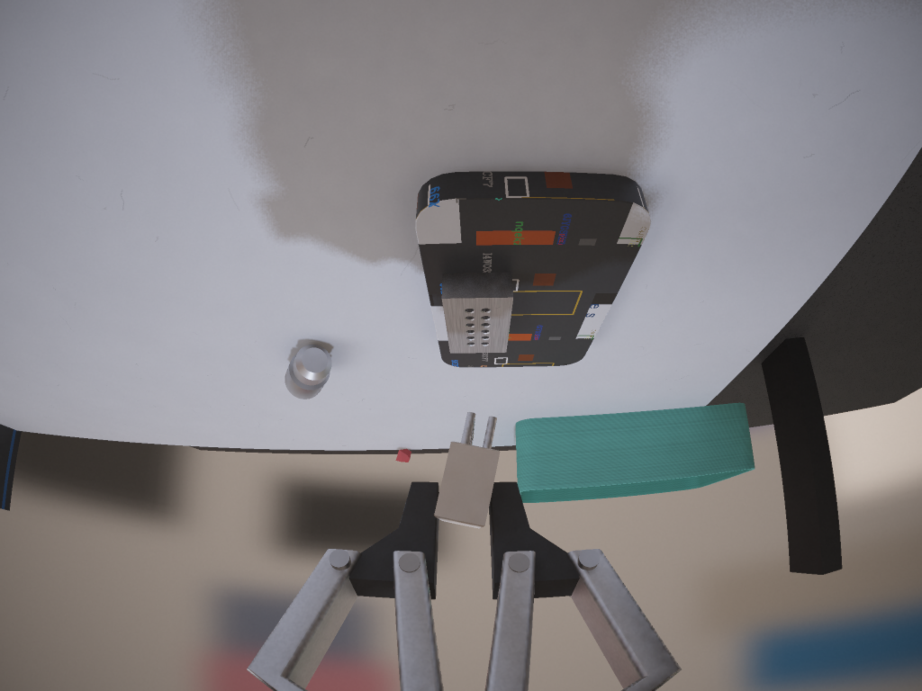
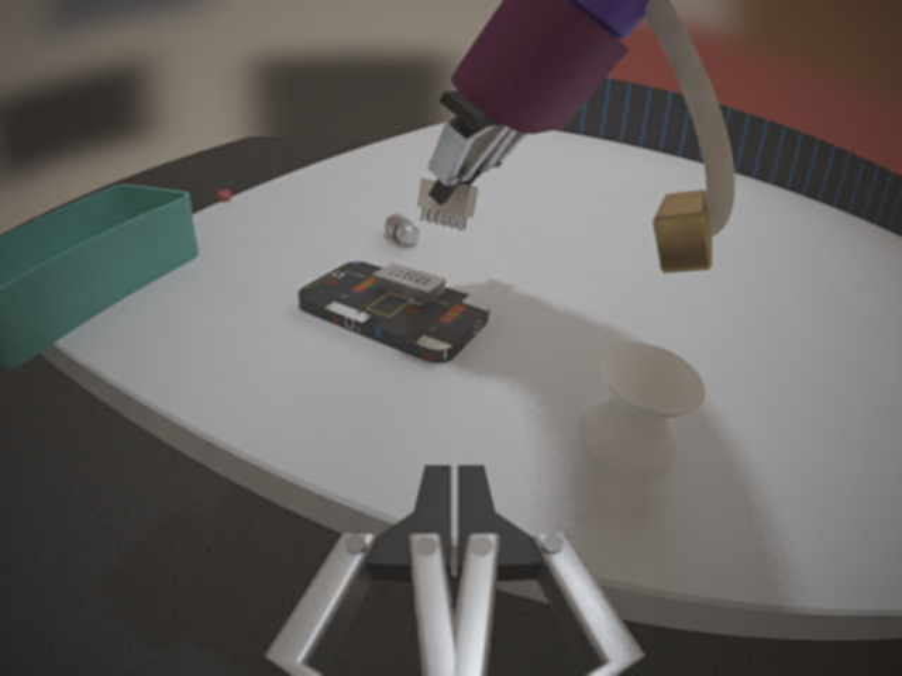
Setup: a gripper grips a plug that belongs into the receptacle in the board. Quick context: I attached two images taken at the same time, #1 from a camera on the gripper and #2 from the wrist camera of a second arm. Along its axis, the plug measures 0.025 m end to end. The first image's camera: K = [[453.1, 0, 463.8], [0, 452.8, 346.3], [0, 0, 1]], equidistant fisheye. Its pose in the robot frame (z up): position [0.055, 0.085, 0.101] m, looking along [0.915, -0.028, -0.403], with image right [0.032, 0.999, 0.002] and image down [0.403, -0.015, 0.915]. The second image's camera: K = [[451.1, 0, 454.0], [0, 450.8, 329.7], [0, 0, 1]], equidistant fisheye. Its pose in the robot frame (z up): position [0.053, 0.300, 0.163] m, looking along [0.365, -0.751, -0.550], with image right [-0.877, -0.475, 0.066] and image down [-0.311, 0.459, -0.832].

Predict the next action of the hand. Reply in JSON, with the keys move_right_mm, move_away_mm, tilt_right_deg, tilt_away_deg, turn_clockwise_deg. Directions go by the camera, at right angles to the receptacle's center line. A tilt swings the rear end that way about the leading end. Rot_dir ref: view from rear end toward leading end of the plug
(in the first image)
{"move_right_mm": -0.3, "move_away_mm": 21.9, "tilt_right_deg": 12, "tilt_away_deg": 0, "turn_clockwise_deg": -2}

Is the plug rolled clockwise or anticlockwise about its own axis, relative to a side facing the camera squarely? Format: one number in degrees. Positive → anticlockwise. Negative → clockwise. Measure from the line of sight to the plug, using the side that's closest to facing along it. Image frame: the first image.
0.8

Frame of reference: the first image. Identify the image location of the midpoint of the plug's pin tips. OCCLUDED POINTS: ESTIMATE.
x=480, y=427

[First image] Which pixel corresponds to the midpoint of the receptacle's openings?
x=477, y=328

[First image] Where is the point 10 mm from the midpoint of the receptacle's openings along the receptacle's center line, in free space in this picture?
x=478, y=356

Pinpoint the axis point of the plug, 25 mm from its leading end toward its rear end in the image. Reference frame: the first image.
x=460, y=522

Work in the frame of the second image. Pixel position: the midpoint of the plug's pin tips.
x=442, y=225

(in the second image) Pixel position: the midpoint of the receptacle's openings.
x=409, y=276

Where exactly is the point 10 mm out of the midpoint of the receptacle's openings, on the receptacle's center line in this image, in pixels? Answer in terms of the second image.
x=409, y=262

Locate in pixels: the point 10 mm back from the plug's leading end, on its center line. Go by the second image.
x=445, y=208

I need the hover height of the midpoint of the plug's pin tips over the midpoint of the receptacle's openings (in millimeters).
39 mm

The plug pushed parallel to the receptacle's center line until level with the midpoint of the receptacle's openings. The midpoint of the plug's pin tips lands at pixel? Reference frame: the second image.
x=439, y=285

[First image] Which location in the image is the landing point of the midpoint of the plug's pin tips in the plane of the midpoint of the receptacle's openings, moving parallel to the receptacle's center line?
x=478, y=296
